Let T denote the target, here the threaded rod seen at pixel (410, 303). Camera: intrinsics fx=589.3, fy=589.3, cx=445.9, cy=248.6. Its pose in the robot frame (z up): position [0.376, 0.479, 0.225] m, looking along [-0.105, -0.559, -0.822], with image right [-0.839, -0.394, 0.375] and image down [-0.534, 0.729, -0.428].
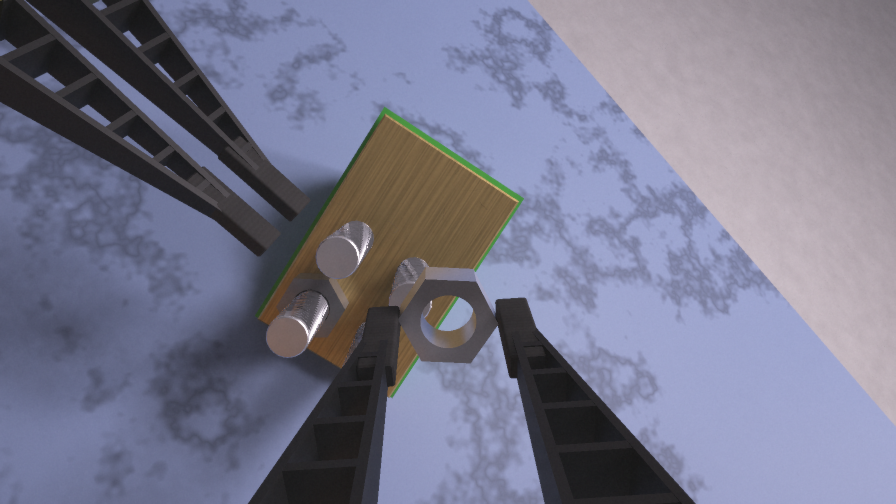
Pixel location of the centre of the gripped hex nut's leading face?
(447, 306)
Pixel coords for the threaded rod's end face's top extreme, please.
(410, 283)
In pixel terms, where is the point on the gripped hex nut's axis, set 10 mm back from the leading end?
(448, 317)
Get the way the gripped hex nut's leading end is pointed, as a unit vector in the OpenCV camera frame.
[-0.02, -0.24, 0.97]
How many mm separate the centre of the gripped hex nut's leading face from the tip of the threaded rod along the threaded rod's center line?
Unclear when looking along the axis: about 15 to 37 mm. A side view would settle it.
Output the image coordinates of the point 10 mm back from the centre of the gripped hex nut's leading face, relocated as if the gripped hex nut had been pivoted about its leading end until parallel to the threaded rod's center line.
(448, 314)
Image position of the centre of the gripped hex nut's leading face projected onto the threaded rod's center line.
(407, 321)
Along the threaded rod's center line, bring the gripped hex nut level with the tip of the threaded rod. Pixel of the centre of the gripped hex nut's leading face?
(445, 289)
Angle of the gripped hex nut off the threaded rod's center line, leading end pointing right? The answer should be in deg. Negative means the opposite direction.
+1
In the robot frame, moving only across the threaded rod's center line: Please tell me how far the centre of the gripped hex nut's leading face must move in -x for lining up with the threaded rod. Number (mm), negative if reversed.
-8
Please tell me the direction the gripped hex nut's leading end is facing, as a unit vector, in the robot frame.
[0.04, -0.71, -0.70]
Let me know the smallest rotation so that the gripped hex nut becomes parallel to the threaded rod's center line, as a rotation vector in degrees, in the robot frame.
[5, 2, -2]
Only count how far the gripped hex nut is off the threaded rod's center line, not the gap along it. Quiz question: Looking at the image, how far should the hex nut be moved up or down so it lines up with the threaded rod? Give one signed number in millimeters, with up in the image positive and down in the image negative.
-5 mm
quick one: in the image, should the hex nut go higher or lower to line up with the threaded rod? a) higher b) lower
b
